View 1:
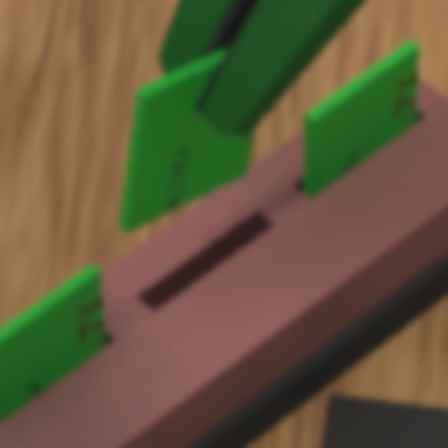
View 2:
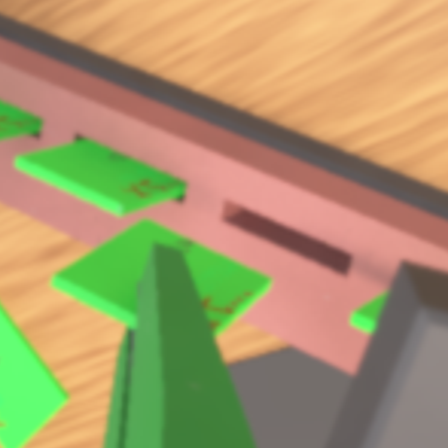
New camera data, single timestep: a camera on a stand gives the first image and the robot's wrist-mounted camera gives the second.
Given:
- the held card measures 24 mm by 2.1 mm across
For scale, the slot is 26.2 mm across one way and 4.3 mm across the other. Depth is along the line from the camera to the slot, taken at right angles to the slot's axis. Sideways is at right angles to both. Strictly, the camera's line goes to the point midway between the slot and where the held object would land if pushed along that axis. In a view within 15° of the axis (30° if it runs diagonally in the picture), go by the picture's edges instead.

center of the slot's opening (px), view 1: [206, 259]
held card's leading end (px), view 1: [183, 200]
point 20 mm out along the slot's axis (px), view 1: [204, 187]
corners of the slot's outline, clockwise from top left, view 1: [136, 295], [257, 209], [274, 224], [153, 311]
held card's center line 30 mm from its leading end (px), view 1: [203, 71]
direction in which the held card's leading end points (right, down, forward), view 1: [-0.15, 0.68, 0.71]
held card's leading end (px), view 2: [206, 252]
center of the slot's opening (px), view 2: [284, 237]
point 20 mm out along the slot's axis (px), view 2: [228, 263]
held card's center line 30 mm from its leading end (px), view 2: [127, 311]
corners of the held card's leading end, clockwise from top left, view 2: [145, 216], [273, 277], [269, 288], [142, 227]
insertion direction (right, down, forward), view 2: [0.53, -0.15, 0.83]
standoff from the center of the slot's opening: 20.1 mm
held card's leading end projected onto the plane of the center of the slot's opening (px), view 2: [263, 227]
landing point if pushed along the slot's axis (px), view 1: [185, 273]

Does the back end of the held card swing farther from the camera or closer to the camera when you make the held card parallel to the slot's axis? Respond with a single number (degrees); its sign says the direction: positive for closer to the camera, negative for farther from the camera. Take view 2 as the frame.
-5.6

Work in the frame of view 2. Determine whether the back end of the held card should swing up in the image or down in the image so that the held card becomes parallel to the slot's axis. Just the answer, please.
up

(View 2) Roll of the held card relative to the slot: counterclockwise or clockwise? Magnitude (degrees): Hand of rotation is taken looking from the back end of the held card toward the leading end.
clockwise, 4.6°

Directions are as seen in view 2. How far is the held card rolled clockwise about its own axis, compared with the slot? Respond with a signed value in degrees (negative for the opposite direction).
4.6

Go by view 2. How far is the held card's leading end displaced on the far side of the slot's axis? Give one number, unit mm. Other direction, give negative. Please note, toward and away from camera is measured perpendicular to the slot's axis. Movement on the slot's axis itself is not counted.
3.0

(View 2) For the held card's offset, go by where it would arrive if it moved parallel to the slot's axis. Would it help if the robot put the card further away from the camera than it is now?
No

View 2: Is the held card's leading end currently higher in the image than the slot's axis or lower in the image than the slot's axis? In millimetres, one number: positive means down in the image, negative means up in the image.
-3.1

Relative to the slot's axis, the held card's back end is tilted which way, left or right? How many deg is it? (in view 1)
right, 7.0°

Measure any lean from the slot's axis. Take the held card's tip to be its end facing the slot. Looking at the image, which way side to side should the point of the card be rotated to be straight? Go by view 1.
Right
